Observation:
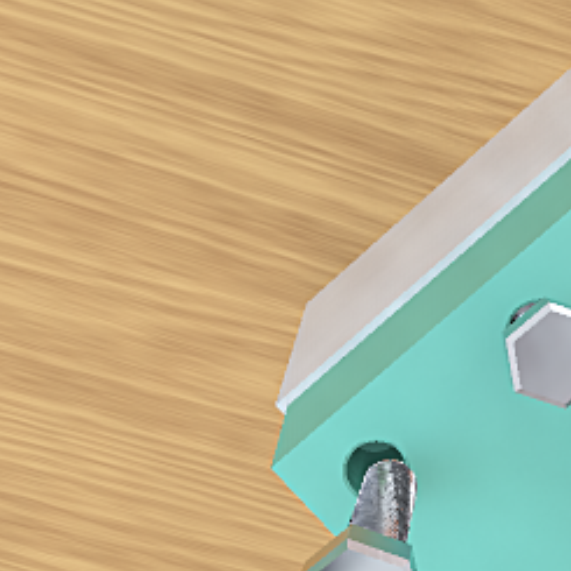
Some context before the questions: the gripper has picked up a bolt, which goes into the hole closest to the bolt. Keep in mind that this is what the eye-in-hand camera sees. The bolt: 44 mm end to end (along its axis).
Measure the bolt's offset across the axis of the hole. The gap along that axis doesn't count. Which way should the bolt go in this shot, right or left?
It should go left.
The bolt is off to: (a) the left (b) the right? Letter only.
b
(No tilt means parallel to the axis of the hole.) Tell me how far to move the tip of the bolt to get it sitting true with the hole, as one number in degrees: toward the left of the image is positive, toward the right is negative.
5.8°
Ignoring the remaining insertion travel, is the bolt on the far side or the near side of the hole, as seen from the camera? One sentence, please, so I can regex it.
It is on the far side.
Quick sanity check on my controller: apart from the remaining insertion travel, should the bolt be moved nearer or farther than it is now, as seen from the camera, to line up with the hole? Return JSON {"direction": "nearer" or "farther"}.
{"direction": "nearer"}
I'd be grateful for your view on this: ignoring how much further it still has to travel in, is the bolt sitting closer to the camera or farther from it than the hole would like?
farther
